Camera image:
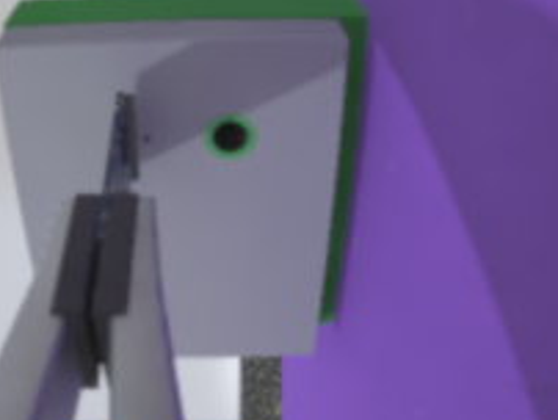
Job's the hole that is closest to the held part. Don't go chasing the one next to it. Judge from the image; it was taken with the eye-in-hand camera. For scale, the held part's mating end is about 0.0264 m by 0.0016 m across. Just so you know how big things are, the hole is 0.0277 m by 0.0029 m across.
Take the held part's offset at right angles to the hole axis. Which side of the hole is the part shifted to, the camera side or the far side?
The camera side, 3 mm.
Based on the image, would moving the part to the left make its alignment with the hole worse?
Yes
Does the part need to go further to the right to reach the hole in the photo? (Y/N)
Y
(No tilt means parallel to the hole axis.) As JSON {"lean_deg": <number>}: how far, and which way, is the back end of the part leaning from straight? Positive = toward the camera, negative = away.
{"lean_deg": -6.6}
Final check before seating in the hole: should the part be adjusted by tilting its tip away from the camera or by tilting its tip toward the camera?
It should be adjusted by tilting its tip 6.6° away from the camera.
